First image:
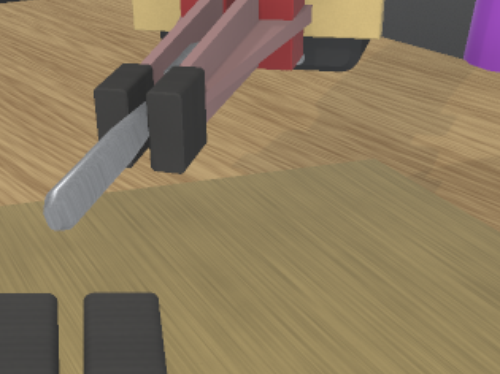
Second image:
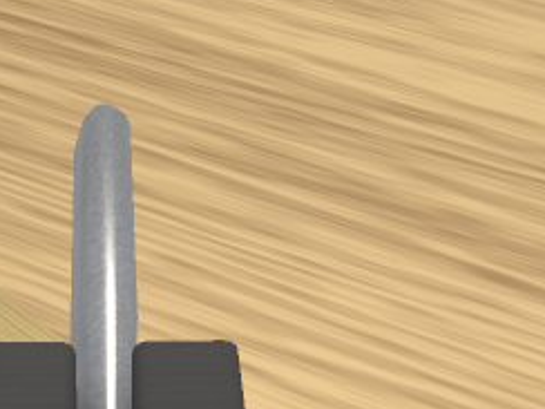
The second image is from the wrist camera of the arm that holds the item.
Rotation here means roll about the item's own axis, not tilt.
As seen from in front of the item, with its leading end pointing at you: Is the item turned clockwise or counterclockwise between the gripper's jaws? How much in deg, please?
15° counterclockwise
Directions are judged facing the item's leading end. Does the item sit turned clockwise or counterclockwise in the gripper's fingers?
Counterclockwise
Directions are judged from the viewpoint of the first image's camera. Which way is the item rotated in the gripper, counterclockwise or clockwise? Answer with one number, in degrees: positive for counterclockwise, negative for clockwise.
15
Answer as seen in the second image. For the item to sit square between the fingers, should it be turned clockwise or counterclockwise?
Counterclockwise
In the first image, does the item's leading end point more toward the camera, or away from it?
Toward
